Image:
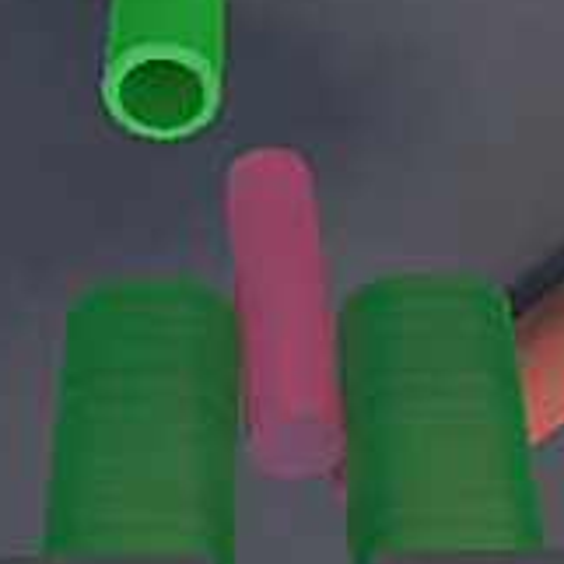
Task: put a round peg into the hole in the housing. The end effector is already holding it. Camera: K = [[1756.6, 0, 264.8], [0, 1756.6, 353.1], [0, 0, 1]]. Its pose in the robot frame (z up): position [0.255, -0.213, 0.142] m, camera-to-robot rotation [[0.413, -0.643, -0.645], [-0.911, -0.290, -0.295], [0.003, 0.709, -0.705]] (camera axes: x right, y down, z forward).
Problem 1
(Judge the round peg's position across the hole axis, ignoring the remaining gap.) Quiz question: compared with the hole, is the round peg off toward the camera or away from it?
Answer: Away from it
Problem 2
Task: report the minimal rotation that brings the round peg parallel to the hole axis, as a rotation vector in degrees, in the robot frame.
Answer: [-3, -2, 0]
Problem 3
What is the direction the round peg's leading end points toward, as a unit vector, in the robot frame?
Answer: [-0.03, 0.06, -1.00]
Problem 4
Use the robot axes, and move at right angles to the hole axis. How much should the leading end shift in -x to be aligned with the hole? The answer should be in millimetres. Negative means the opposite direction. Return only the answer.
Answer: +1
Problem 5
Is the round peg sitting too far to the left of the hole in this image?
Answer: No
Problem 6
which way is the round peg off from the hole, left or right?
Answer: right
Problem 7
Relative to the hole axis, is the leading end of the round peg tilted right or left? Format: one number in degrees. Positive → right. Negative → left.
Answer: -4
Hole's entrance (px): (162, 94)
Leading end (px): (267, 182)
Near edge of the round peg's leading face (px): (269, 148)
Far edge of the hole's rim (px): (162, 129)
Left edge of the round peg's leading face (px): (225, 182)
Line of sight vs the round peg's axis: 39°
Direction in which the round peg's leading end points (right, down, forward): [-0.07, -0.70, 0.71]
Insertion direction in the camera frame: [0.00, -0.71, 0.71]
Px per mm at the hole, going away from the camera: 9.2
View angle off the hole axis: 37°
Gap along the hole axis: 8 mm
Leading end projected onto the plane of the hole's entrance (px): (267, 124)
